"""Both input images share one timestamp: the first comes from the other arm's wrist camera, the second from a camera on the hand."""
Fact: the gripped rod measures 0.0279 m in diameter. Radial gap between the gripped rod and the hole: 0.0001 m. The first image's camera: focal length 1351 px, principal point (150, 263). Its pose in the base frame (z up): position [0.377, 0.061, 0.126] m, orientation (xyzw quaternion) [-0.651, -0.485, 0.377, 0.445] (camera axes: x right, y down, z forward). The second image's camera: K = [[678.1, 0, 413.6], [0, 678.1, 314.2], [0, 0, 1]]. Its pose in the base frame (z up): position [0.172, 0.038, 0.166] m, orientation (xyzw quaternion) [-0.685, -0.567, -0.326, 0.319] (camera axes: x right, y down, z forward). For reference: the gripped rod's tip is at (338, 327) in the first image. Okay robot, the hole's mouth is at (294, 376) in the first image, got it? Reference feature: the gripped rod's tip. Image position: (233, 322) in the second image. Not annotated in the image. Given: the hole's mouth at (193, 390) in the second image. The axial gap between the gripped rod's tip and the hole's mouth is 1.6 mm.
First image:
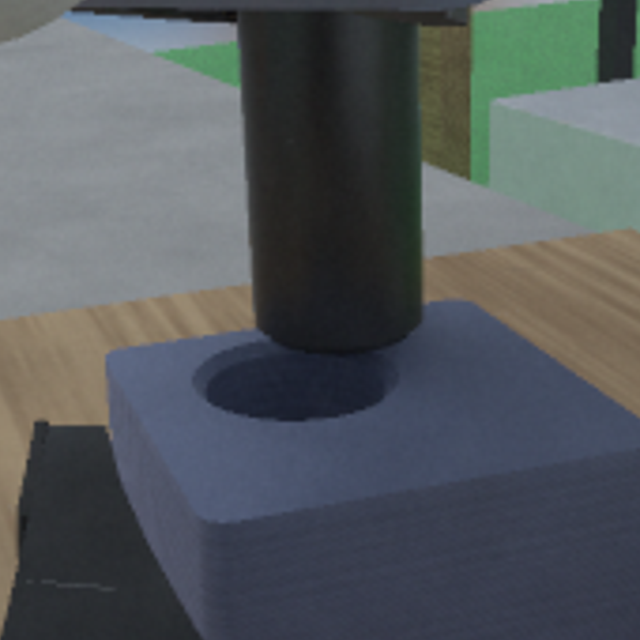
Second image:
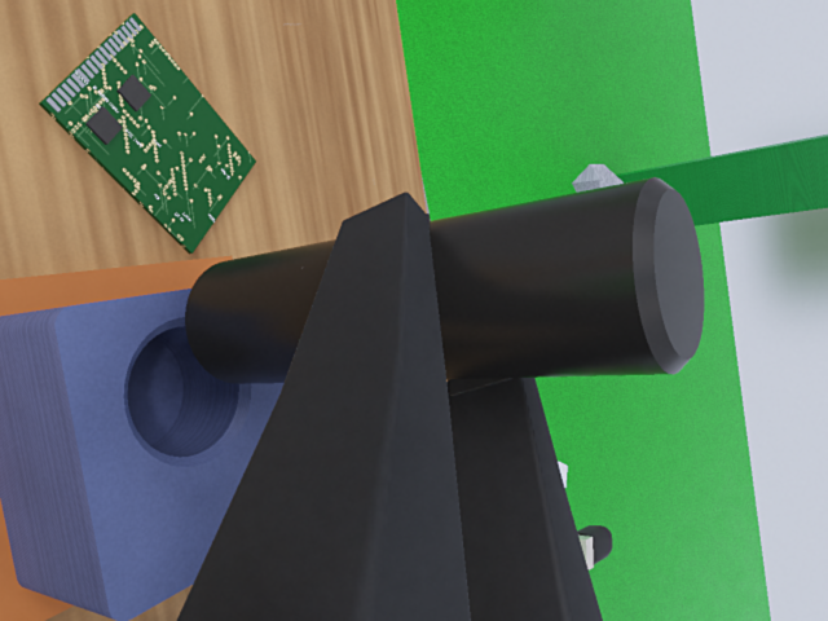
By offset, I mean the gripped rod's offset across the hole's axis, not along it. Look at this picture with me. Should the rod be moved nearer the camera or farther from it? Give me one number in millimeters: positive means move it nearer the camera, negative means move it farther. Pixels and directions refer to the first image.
+16.3 mm

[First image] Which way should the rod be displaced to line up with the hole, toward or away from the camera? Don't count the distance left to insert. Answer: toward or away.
toward

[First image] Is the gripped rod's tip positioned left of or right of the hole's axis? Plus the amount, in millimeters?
7.1 mm right

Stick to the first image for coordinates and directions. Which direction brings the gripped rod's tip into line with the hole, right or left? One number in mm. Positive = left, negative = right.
7.1

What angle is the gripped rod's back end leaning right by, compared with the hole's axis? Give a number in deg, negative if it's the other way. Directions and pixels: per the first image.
-1

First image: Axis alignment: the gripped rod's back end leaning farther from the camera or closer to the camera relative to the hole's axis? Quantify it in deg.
0 degrees
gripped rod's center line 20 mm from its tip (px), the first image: (334, 211)
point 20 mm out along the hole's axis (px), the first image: (291, 254)
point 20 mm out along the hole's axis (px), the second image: (255, 390)
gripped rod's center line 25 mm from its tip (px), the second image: (311, 313)
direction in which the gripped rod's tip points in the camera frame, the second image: [-0.80, 0.08, 0.60]
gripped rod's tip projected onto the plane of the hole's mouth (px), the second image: (228, 322)
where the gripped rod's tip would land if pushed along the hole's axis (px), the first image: (338, 336)

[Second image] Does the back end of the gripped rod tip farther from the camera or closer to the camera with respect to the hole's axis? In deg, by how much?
1 degree closer

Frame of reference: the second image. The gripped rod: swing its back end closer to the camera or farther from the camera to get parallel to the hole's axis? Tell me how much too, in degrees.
1 degree farther
